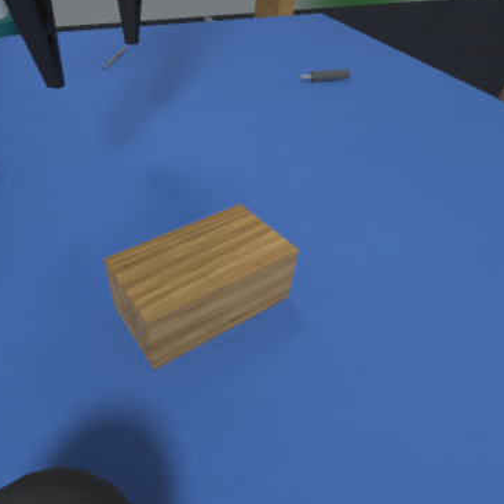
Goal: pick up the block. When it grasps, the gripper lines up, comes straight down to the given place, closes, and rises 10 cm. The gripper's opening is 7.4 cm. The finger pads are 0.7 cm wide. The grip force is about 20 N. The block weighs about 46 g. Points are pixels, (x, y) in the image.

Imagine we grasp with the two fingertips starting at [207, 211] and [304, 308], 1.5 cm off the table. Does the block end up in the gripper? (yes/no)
yes
